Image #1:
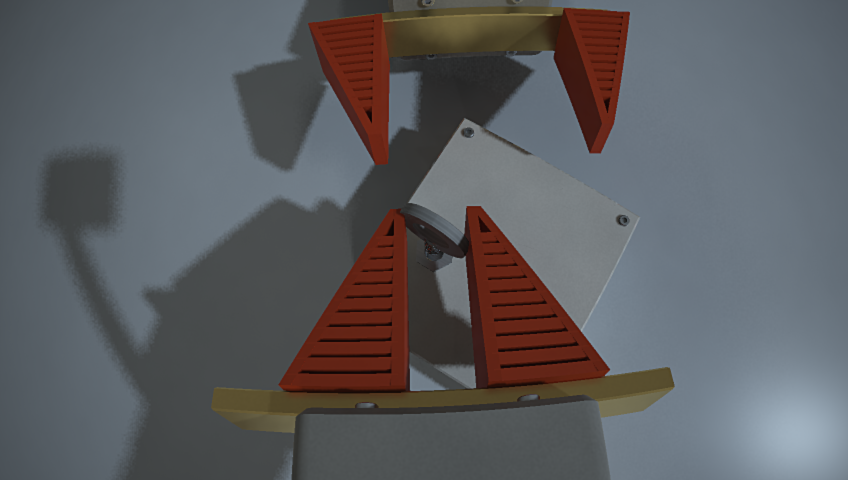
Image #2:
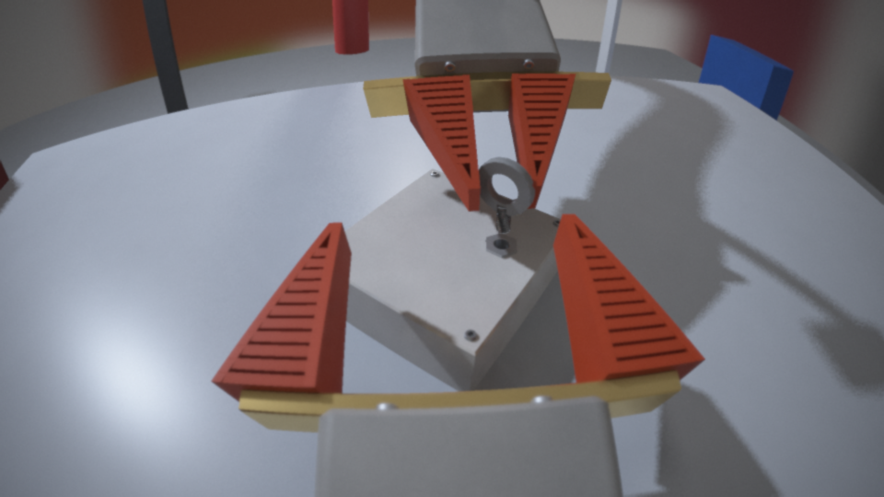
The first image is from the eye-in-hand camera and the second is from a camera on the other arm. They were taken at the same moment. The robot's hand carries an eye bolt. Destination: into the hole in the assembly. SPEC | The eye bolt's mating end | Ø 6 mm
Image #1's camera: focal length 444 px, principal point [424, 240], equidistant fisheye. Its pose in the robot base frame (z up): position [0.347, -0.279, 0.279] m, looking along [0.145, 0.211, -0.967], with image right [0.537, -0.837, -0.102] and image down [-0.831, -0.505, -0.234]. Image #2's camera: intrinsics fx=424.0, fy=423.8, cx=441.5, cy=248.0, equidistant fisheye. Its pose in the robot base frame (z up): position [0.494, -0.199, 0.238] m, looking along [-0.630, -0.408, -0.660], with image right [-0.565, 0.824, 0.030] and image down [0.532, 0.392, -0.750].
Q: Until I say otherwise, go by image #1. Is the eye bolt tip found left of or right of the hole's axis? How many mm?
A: 0 mm

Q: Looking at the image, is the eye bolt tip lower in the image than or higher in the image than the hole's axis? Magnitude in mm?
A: 0 mm

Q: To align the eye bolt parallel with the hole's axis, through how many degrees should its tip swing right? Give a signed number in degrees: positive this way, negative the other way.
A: 5.4

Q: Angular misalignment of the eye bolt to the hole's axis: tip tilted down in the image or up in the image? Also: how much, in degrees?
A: Down, 0.5 degrees
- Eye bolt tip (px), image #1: [433, 246]
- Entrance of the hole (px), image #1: [434, 251]
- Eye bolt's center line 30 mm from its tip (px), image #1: [434, 221]
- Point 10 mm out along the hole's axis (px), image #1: [431, 245]
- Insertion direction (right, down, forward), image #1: [0.10, 0.23, 0.97]
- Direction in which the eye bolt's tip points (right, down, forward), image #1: [0.01, 0.24, 0.97]
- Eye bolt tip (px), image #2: [503, 229]
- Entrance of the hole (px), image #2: [501, 243]
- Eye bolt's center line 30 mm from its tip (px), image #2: [505, 165]
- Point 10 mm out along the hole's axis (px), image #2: [504, 224]
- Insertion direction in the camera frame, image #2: [-0.03, 0.75, 0.66]
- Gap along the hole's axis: 8 mm
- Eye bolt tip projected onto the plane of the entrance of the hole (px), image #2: [501, 243]
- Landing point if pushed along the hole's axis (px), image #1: [434, 251]
